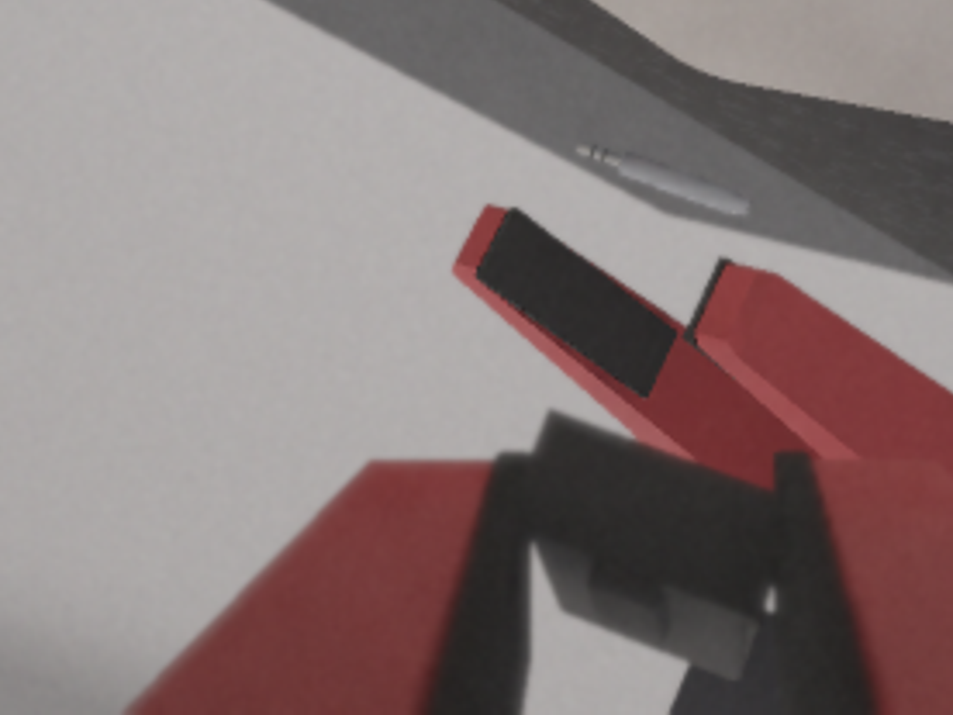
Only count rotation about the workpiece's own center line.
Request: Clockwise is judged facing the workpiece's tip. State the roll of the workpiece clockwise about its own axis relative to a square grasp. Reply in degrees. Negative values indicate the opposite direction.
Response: -20
